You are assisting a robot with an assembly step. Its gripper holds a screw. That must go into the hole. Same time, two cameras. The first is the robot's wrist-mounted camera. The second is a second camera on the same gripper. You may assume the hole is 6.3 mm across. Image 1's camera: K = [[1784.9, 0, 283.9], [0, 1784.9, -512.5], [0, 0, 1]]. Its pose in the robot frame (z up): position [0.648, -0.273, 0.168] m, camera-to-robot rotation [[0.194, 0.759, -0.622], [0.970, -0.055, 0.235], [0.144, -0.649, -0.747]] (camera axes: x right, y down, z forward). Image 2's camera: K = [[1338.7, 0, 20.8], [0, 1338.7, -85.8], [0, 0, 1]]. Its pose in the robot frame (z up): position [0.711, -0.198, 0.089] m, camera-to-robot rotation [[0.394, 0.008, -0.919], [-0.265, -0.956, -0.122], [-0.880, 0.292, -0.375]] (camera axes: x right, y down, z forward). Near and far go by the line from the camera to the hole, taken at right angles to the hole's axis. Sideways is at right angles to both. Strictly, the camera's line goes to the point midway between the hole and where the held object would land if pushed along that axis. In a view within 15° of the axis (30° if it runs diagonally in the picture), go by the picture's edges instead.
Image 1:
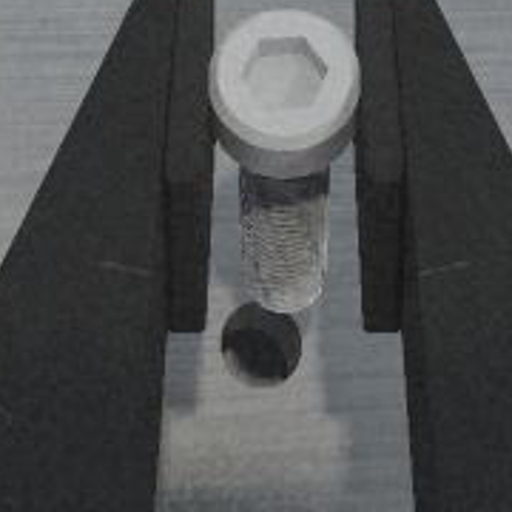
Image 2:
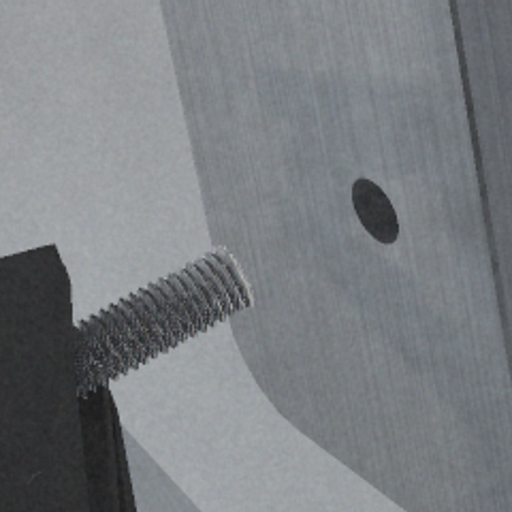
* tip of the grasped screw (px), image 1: (284, 272)
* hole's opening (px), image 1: (261, 344)
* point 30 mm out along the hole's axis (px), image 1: (324, 207)
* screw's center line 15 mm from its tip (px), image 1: (284, 170)
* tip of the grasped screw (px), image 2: (237, 275)
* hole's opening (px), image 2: (374, 211)
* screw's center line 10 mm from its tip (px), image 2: (136, 329)
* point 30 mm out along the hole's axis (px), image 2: (88, 348)
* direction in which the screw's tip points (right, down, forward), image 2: [0.89, -0.40, 0.23]
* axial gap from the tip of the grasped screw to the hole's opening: 15 mm
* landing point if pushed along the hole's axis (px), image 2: (370, 211)
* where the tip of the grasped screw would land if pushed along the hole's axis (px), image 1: (256, 334)
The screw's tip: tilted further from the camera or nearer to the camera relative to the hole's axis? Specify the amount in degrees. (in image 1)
2° nearer
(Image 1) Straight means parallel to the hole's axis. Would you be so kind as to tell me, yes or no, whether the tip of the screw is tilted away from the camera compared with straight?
No
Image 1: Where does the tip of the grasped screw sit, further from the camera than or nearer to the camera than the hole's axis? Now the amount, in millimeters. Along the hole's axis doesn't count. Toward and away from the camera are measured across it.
0 mm
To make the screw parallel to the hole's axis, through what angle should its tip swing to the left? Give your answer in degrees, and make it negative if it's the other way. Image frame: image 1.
10
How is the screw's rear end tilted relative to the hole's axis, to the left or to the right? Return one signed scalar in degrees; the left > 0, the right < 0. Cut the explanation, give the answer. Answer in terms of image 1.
10
